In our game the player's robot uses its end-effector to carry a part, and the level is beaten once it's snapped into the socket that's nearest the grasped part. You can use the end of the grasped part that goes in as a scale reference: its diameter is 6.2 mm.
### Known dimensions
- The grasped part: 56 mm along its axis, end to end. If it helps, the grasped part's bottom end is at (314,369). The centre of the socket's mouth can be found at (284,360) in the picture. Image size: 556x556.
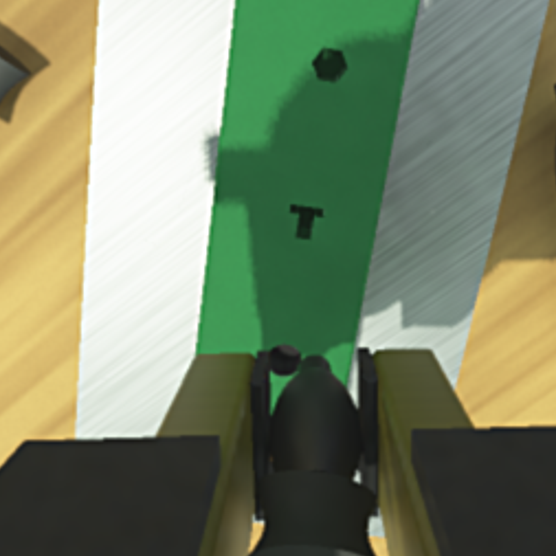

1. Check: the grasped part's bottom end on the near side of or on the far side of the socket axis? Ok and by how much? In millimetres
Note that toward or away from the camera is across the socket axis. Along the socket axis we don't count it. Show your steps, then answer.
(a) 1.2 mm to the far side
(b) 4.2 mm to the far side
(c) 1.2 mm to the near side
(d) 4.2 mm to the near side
Tip at (314,369), socket at (284,360)
Gap along the axis ≈ 11.0 mm
Pushed straight in, it lands at (313,342)
Its miss has a component of 18.8 px to the near side
Scale that way ≈ 4.5 px/mm
Offset = 18.8 / 4.5 = 4.2 mm
=> d
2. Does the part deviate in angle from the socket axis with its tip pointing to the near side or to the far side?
Far side
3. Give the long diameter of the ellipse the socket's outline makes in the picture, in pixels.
35 px
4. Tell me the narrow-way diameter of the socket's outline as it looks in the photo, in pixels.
31 px
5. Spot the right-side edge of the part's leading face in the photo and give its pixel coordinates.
(331,369)
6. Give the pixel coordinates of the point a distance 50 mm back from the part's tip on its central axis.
(316,536)
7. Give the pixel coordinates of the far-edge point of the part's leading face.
(314,385)
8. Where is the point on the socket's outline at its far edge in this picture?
(283,376)
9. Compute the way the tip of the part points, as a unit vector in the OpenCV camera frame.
[-0.01, -0.20, 0.98]
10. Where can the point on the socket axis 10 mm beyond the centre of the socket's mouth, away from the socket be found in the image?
(282,386)
